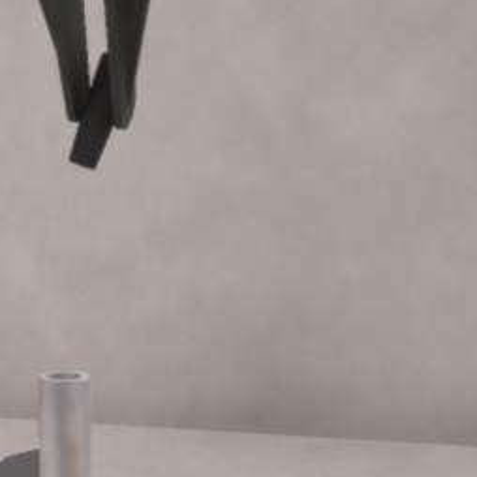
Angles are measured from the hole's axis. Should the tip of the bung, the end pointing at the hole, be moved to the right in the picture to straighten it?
Yes

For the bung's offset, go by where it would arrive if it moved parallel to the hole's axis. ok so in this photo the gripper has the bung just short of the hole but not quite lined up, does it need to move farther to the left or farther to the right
farther to the left

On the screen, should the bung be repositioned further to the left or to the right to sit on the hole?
It should be repositioned further to the left.
